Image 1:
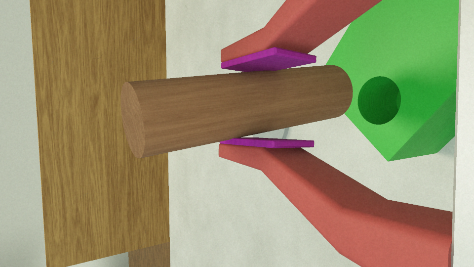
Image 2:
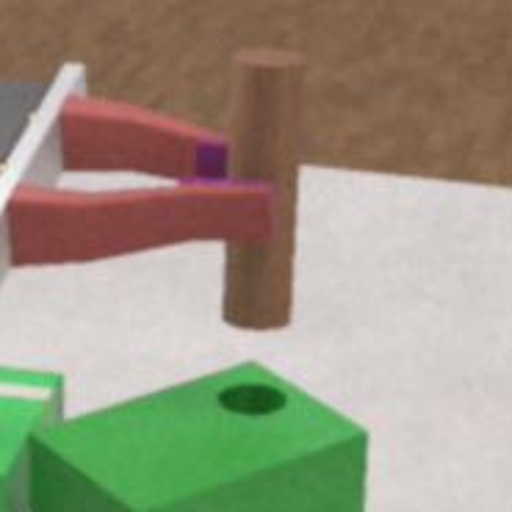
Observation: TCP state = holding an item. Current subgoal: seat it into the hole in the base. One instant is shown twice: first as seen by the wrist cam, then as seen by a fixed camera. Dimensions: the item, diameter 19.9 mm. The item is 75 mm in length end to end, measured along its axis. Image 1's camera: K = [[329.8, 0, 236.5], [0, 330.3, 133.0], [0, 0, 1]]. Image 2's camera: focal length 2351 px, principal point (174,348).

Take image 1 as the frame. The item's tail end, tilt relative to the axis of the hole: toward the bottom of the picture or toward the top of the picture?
Down
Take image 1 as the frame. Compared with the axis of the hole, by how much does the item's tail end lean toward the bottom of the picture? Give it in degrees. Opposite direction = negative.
6.3
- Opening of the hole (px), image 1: (378,100)
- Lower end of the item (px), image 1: (330,91)
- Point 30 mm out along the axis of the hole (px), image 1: (328,100)
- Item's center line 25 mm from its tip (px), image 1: (280,99)
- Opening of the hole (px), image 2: (252,399)
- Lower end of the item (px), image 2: (256,319)
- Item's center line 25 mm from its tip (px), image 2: (260,234)
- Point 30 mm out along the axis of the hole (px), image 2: (254,305)
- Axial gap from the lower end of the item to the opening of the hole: 27 mm
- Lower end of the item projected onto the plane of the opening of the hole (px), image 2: (254,405)
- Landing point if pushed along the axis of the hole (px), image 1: (375,92)
